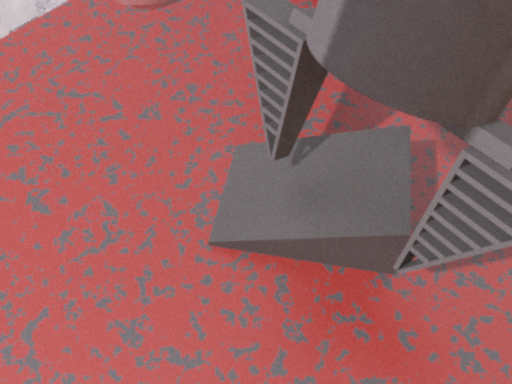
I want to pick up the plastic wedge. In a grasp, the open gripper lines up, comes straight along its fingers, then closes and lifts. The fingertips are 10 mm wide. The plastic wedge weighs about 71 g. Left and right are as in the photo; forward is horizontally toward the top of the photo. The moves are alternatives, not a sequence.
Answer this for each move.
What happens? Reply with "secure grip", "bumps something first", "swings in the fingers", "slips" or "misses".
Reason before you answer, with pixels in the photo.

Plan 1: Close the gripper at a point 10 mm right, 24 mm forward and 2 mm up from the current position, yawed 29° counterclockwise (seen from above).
Open fingertips: (281, 137) and (433, 178)
Their height above the table: 28 mm
Way in: clear.
The fingers overlap it by 4 mm from their tips.
They meet a corner or a slope.
That's too steep for friction to hold.
Answer: slips

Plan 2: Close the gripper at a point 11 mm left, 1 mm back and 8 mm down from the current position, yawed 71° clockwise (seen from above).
Open fingertips: (263, 281) and (341, 167)
Their height above the table: 18 mm
Way in: a finger hits the plastic wedge at (361, 159).
Answer: bumps something first
